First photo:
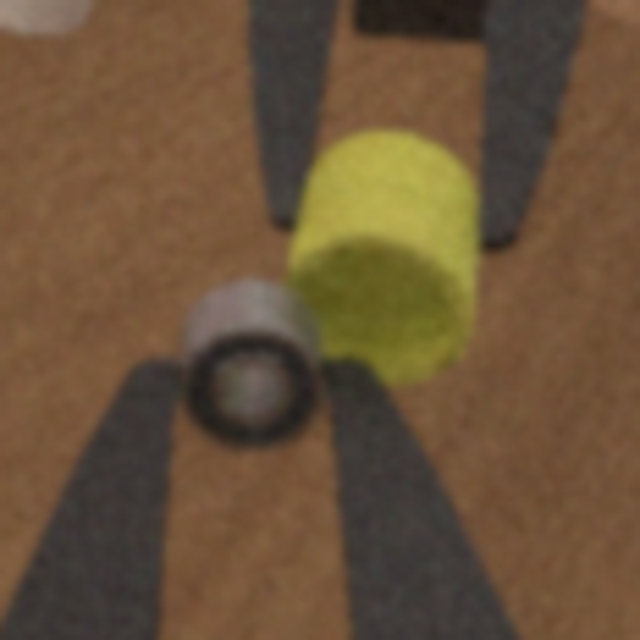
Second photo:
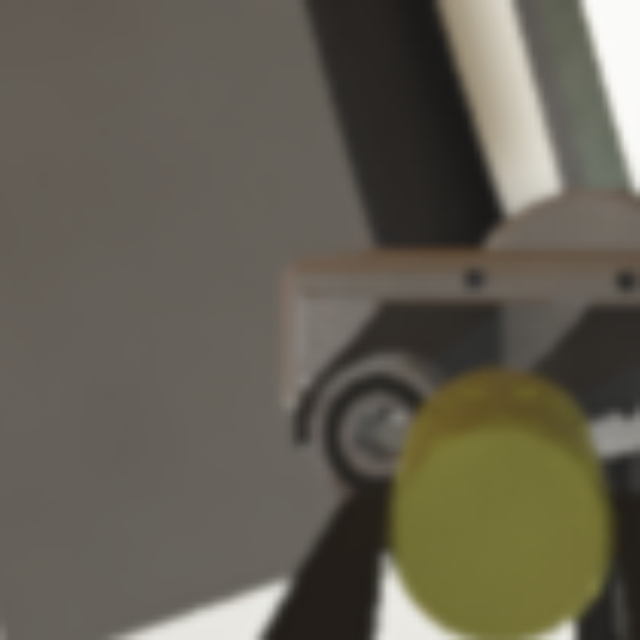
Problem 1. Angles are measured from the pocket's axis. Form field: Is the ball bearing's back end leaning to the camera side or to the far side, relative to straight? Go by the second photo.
The back end leans 5° to the far side.

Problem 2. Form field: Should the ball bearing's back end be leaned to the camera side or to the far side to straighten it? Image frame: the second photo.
The back end should be leaned 5° to the camera side.

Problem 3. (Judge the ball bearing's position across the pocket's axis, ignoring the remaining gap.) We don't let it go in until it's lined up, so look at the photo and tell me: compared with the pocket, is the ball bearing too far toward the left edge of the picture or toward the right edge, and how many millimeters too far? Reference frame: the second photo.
Toward the left edge, 16 mm

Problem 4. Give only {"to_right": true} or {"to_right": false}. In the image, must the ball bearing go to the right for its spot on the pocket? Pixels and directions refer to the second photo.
{"to_right": true}

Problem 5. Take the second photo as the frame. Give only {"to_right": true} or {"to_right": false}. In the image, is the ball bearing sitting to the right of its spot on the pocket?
{"to_right": false}

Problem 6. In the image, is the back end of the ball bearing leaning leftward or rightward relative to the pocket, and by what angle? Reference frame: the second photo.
Rightward, 12°
